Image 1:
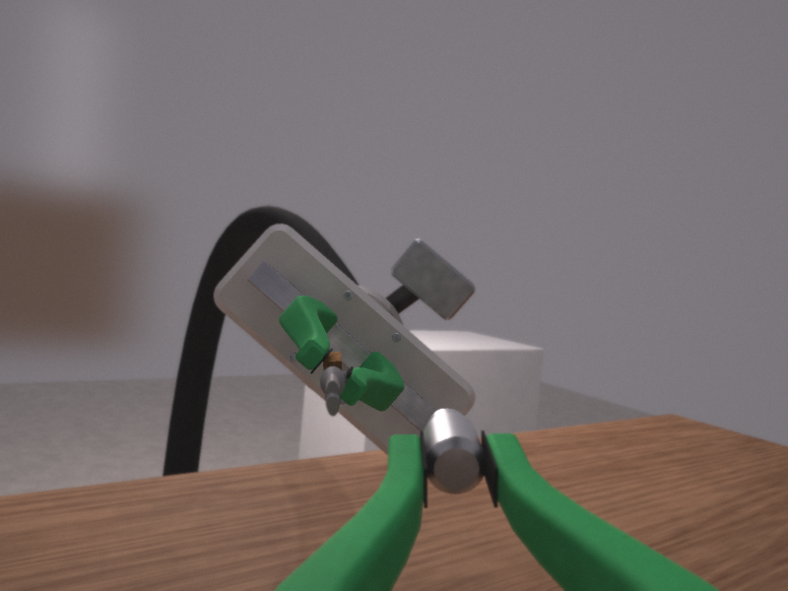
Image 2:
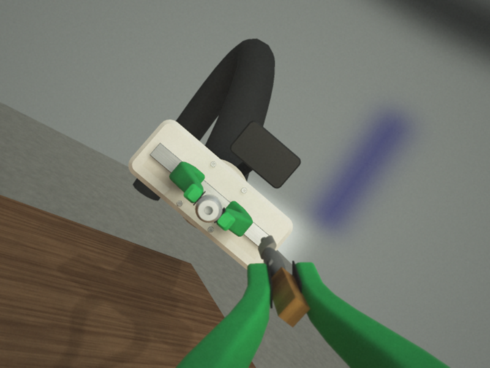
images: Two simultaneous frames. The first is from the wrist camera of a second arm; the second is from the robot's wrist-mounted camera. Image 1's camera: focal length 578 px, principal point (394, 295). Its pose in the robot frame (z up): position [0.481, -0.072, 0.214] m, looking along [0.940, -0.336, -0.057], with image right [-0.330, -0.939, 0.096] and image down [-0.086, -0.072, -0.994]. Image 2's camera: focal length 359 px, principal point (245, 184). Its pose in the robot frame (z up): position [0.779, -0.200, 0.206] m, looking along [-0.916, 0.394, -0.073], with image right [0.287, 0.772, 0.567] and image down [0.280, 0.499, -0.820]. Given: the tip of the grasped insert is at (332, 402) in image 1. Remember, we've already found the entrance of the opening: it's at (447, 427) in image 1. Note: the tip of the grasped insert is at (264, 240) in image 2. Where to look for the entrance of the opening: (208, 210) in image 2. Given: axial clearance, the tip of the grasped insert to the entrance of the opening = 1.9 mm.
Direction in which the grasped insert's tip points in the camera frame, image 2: [-0.09, -0.18, 0.98]
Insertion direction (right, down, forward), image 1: [0.00, 0.16, -0.99]
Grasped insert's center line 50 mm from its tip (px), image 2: (283, 286)
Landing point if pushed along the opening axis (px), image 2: (263, 239)

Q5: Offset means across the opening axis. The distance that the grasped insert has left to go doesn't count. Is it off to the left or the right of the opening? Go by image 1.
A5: left

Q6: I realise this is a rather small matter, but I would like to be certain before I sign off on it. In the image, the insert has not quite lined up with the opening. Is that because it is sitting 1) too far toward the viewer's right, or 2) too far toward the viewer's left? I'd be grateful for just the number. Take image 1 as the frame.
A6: 2
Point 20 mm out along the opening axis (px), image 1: (441, 401)
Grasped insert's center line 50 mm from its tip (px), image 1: (332, 370)

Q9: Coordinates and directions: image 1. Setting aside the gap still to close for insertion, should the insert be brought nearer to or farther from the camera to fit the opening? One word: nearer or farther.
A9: farther

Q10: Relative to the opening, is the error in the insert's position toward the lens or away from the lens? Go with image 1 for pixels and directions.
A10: Toward the lens
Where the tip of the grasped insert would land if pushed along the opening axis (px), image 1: (332, 404)

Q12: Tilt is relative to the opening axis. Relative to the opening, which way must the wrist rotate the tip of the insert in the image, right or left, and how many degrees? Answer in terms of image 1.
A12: Left, 6 degrees

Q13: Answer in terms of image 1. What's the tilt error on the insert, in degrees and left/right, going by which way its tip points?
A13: 6° right
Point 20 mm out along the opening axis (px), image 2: (207, 214)

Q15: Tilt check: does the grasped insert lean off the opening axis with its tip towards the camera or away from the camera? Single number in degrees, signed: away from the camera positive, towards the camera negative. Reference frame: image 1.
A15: -7

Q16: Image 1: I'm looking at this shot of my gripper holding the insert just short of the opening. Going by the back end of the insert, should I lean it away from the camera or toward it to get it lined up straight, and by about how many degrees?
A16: Toward the camera, 7°

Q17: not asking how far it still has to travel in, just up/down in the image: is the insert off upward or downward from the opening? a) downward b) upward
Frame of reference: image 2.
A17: a

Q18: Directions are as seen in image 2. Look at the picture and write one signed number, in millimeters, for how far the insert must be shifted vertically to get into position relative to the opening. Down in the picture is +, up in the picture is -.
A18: -15 mm
